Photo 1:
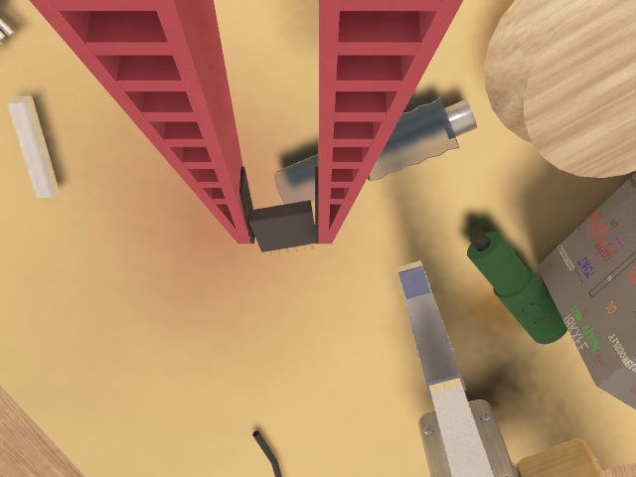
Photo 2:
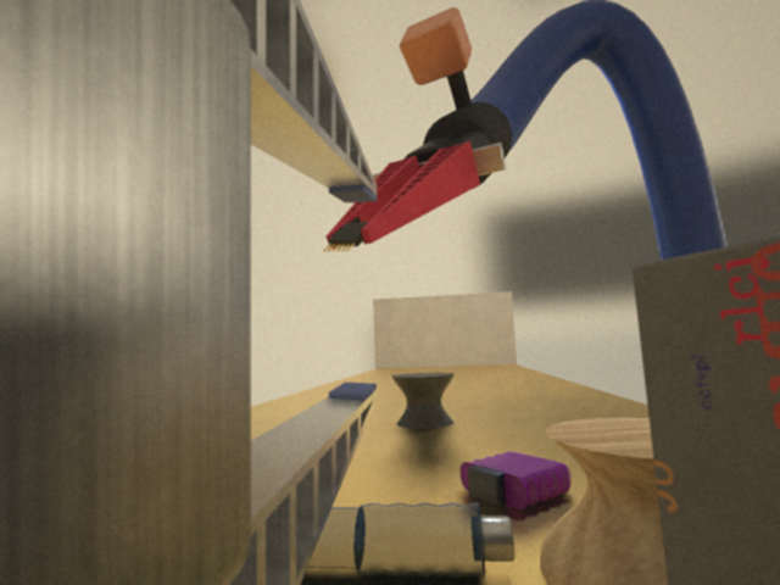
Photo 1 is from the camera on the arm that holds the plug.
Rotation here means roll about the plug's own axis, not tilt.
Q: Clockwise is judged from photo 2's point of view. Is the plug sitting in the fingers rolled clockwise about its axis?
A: yes
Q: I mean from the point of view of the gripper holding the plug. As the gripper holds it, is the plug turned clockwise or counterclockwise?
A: counterclockwise
